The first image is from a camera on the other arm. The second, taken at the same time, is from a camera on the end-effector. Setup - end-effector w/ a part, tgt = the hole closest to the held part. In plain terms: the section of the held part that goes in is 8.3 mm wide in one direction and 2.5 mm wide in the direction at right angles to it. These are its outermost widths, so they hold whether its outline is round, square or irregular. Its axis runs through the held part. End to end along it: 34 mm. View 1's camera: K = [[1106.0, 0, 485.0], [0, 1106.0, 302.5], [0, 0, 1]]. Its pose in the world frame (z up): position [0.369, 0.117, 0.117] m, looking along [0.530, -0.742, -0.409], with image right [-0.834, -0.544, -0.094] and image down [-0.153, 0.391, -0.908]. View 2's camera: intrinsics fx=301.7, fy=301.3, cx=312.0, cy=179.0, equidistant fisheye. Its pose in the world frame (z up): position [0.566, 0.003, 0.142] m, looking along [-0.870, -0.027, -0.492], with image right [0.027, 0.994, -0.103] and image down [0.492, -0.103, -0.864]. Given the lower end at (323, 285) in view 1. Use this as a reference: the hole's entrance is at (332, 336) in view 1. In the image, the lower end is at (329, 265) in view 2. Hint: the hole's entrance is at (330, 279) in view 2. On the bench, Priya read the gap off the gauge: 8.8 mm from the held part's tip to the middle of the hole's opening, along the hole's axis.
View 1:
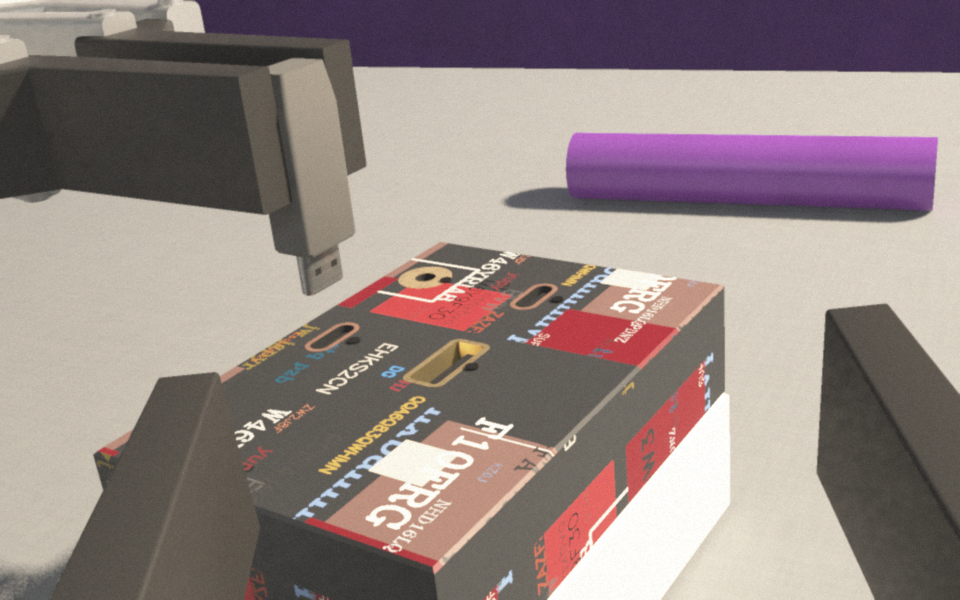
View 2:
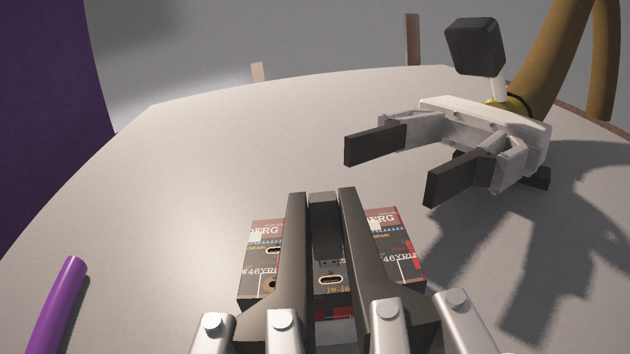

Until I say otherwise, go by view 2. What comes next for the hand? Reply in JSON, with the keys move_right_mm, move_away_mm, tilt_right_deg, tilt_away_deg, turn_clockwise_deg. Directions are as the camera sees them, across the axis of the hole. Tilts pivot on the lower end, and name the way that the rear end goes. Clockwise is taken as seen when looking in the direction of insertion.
{"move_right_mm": 0.0, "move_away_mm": 0.1, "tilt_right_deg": 0, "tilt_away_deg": 0, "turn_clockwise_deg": 0}

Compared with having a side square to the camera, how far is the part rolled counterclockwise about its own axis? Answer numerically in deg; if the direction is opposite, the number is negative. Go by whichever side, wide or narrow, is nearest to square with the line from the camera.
-0.2
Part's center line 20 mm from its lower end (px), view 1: (302, 160)
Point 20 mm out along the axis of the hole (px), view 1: (312, 217)
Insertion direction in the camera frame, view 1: [0.09, 0.91, 0.41]
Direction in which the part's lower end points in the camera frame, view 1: [0.09, 0.91, 0.41]
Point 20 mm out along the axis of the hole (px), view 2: (327, 245)
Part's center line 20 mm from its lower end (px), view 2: (325, 228)
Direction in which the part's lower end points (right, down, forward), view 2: [0.11, 0.86, 0.49]
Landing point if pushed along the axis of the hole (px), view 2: (331, 279)
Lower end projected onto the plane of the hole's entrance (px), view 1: (331, 336)
